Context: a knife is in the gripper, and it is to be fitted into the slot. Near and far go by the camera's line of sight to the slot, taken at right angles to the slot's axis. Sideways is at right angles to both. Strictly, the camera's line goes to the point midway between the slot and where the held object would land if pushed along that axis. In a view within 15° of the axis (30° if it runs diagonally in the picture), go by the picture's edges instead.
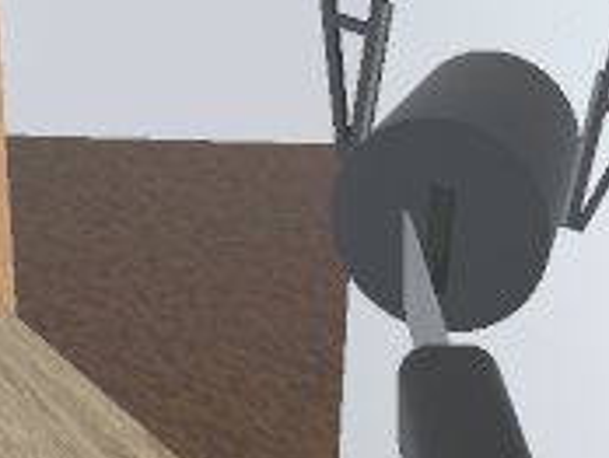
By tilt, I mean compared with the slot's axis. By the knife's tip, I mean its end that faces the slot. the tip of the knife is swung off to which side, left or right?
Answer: left

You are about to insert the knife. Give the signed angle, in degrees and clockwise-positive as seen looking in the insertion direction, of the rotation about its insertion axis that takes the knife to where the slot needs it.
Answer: +4°

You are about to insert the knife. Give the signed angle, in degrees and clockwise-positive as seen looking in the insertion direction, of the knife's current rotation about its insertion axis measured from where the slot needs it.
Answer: -4°

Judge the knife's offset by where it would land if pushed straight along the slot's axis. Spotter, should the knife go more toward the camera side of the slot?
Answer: No

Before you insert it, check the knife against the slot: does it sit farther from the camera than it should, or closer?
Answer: Closer

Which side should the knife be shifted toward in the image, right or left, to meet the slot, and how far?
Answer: Right, 4 mm
